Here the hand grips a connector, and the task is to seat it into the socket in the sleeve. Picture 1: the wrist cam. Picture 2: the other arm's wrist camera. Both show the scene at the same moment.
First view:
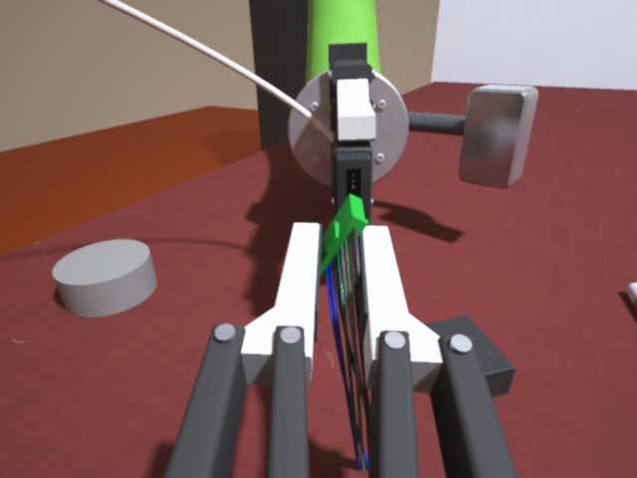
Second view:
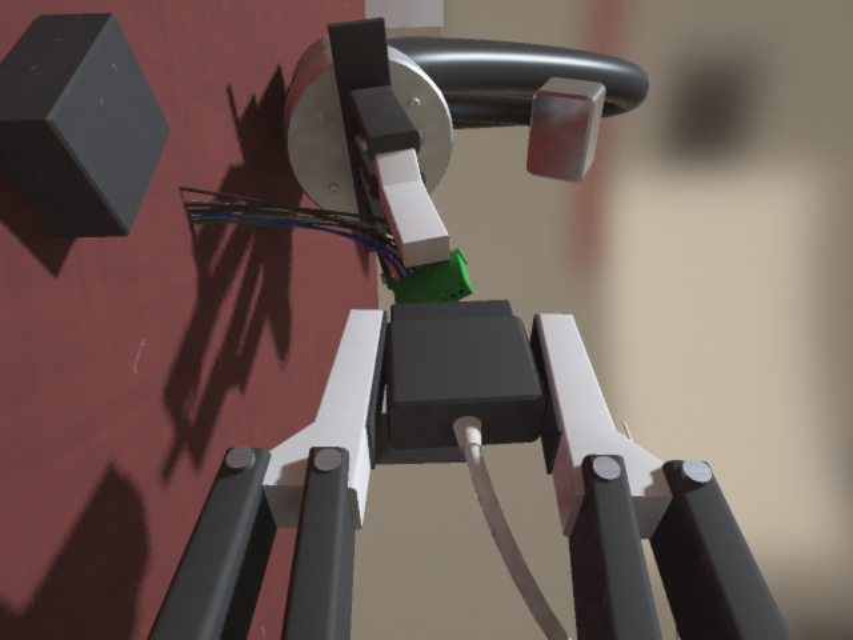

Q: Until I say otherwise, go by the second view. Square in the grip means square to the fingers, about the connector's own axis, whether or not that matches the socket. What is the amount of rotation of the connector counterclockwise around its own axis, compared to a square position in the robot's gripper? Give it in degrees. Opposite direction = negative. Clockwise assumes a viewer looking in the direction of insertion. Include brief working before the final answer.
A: Across its leading end, its midline runs from [400, 323] to [470, 287]
Square in the fingers, that would run from [394, 311] to [474, 301]
So it's rolled about 26° clockwise
So: -26

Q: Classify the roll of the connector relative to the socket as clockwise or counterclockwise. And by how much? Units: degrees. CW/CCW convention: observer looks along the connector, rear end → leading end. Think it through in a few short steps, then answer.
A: Across its leading end, its midline runs from [400, 323] to [470, 287]
Matched to the socket, that would run from [394, 308] to [474, 303]
So it's rolled about 30° clockwise
So: Clockwise, 30°

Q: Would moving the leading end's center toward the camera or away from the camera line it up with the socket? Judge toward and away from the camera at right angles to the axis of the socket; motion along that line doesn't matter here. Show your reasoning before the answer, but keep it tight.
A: The second view: leading end at [434, 306], socket at [449, 320]
The first view: leading end at [339, 221], socket at [353, 197]
Let g be the gap along the axis, d the offset away from the second view's camera, and s the offset to the right in the second view
s ≈ -3.4 mm
In the second view it looks 4.8 mm out along the axis: 0.64 g - 0.77 d - 0.02 s = 4.8
In the first view it looks -5.8 mm across the axis (right is positive): -0.97 d + 0.23 s = -5.8
Solving: g = 13.6 mm, d = 5.2 mm
So: Toward
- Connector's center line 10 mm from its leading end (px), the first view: [340, 237]
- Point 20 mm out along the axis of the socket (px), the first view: [356, 223]
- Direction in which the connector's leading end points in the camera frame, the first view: [0.02, -0.56, 0.83]
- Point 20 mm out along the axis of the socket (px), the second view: [442, 277]
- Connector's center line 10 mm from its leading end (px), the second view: [430, 285]
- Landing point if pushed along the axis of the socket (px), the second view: [438, 337]
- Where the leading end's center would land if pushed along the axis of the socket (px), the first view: [339, 204]

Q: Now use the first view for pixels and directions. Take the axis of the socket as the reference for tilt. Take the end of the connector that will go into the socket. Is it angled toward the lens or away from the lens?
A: Toward the lens

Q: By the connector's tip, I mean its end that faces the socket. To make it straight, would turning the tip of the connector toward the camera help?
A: No
